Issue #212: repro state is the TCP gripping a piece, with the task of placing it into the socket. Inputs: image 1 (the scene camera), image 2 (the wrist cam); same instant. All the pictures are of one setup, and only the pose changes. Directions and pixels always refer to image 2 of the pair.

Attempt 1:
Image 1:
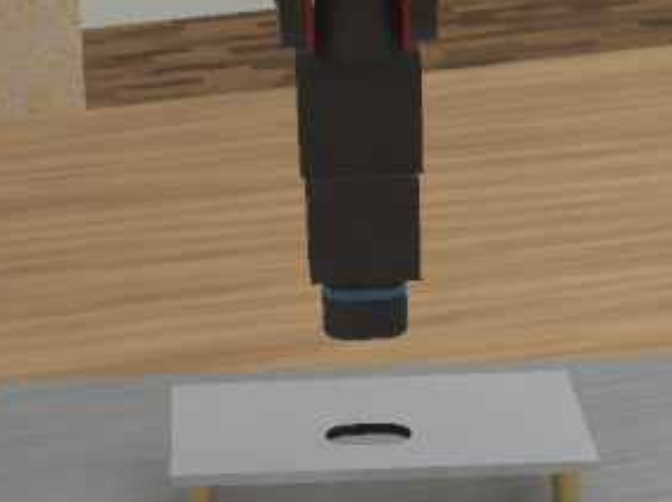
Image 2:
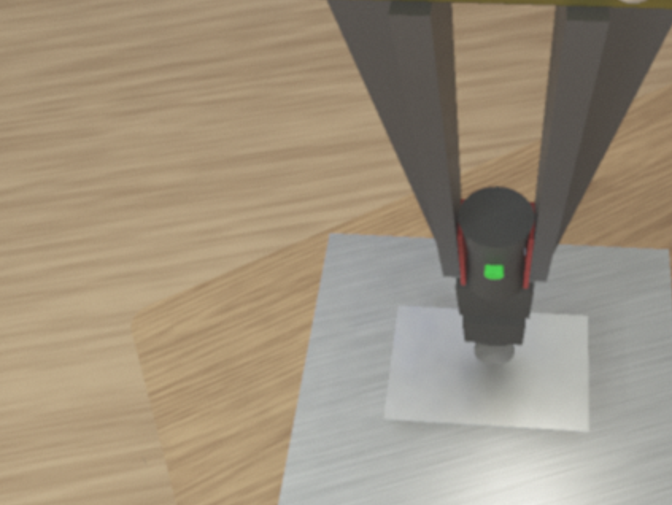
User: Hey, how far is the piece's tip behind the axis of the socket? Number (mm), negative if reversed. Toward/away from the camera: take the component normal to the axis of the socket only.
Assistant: 0.0

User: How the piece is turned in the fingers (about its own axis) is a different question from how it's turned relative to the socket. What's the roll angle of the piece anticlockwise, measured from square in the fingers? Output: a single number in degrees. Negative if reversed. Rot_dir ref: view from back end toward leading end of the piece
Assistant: 0

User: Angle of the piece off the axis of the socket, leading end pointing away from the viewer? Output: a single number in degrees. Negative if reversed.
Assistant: 0

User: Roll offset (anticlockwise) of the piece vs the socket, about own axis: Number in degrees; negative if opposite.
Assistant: 0

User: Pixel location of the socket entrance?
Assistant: [494, 350]

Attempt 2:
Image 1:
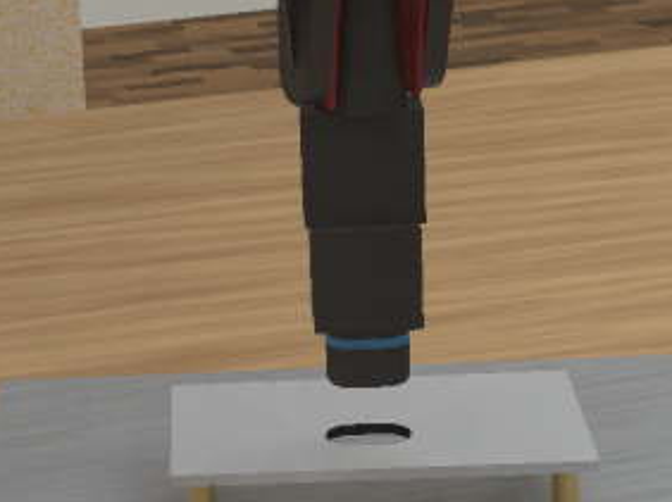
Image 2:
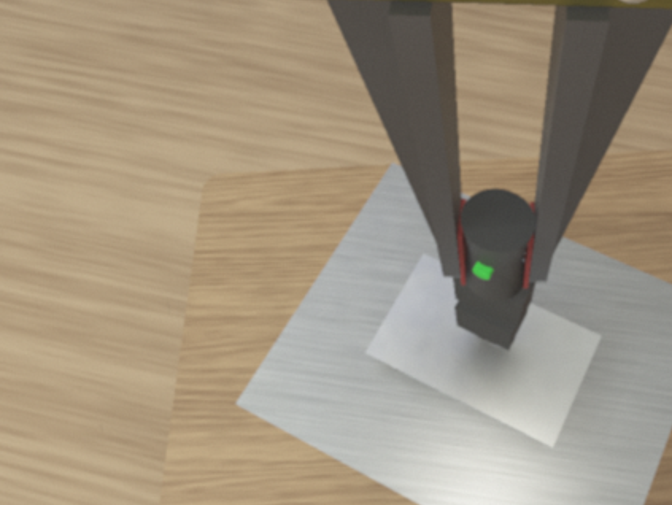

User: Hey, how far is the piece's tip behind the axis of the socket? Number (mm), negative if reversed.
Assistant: -2.3

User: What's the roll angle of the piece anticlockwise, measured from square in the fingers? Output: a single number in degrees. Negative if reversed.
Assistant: -23

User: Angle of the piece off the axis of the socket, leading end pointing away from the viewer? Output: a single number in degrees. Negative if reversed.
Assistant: 0

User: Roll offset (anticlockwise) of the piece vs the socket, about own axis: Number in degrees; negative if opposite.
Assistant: 0

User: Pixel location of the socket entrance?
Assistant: [495, 331]

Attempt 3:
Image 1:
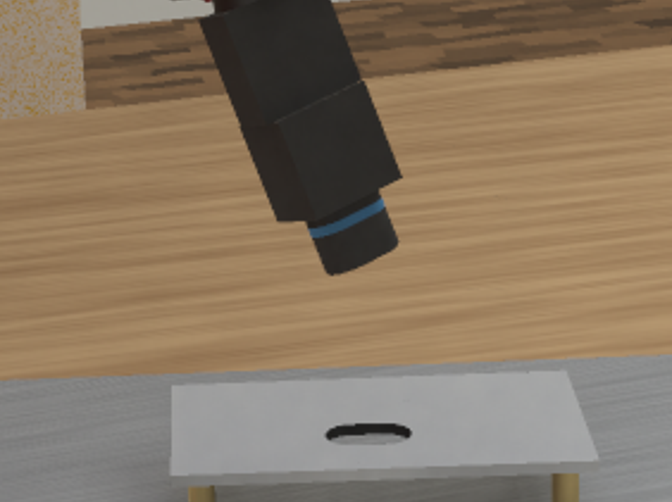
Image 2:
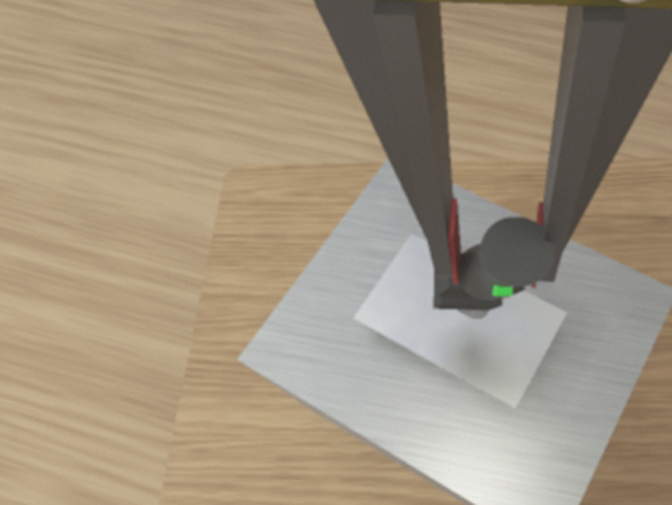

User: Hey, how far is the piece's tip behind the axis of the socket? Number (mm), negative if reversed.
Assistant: -6.7

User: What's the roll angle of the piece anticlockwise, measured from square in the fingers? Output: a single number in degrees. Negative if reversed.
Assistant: 3

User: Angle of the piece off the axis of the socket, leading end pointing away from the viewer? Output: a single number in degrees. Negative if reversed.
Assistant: 17

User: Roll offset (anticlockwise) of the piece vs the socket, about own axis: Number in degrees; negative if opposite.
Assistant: 30

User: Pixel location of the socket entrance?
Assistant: [471, 304]

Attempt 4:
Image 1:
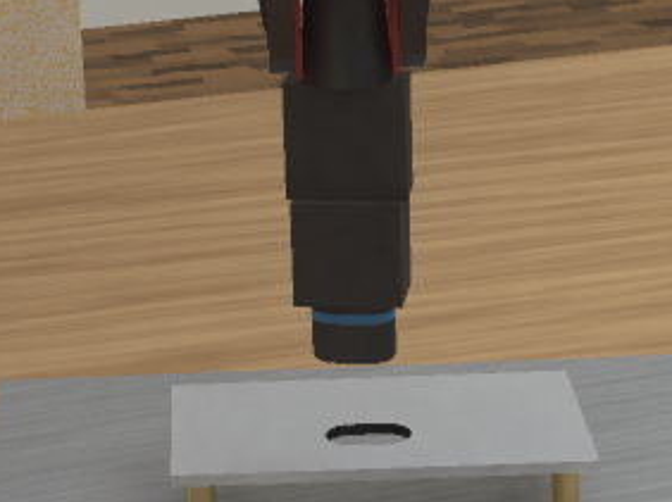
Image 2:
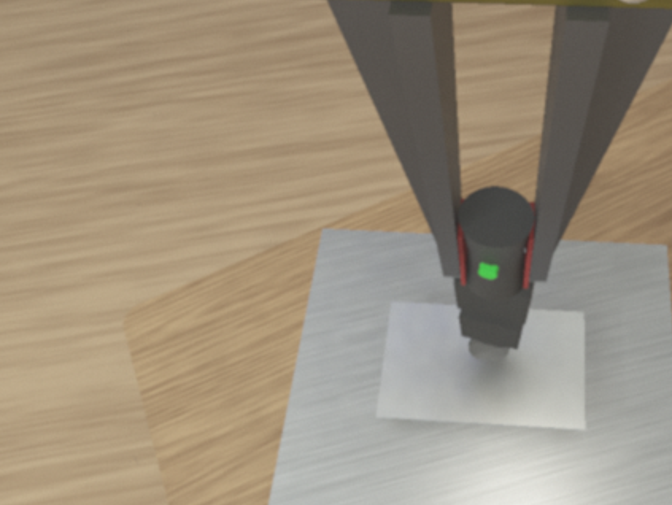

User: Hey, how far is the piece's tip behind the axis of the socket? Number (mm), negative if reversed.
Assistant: 0.1

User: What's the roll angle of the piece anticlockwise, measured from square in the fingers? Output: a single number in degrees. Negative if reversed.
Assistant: -11

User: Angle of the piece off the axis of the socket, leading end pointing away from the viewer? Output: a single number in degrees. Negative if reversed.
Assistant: 0

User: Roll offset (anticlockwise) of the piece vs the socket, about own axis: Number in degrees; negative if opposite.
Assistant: -11

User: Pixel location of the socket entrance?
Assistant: [488, 346]

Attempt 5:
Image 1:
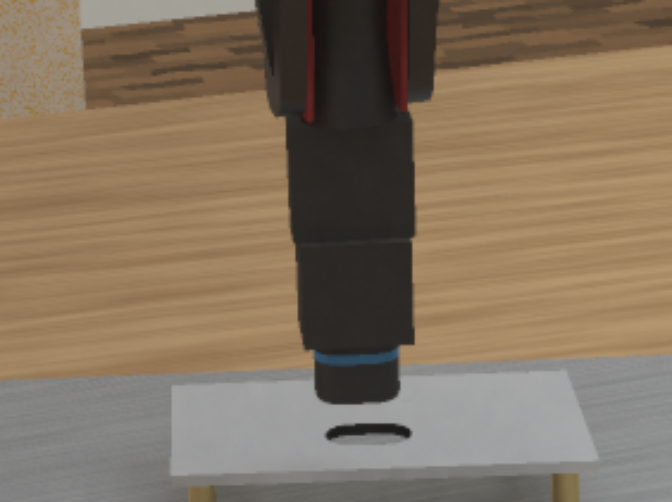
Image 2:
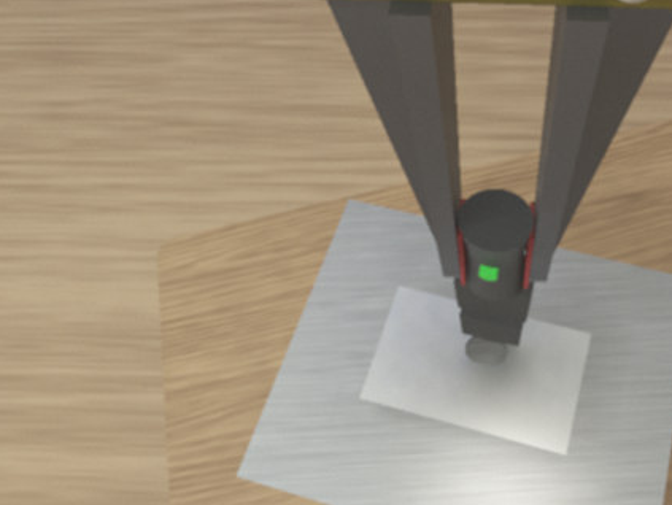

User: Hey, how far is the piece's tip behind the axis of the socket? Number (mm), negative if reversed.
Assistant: 5.0

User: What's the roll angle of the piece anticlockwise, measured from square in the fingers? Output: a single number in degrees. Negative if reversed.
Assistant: -10

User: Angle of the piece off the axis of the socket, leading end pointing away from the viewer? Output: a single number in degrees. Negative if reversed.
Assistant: 0

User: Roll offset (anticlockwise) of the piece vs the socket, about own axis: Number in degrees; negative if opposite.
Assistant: 2

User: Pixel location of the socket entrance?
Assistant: [486, 350]

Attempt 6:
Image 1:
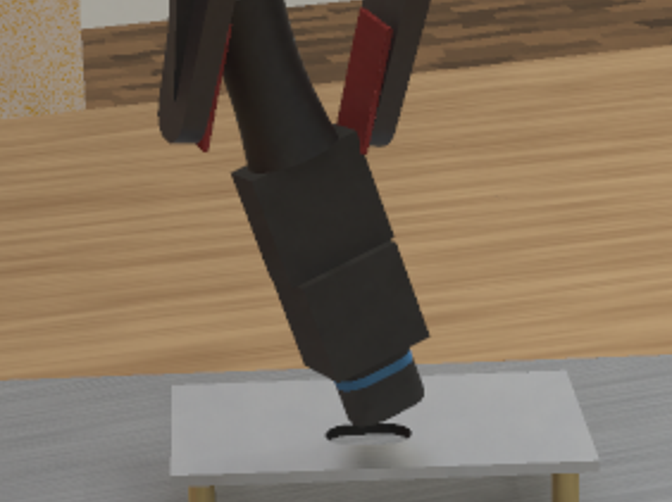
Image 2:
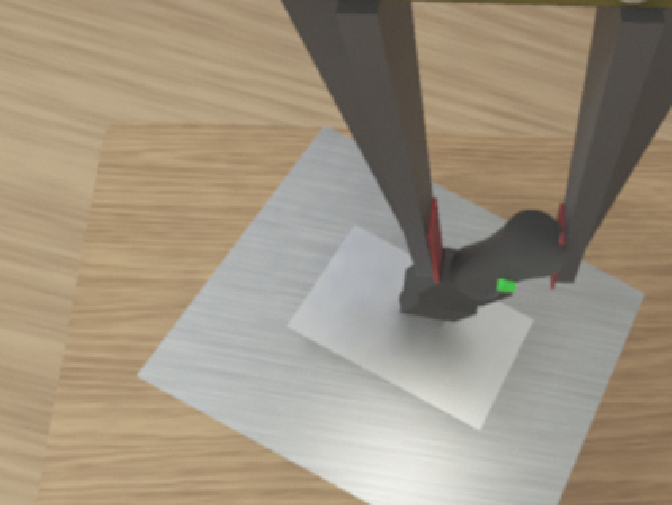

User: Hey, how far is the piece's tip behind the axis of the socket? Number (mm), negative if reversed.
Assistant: 1.2

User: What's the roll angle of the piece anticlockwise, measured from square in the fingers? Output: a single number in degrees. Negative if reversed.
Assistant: -2

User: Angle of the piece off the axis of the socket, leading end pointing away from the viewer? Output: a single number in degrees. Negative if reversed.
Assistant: 4

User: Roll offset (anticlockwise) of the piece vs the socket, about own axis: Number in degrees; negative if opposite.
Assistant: 23

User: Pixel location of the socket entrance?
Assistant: [426, 310]
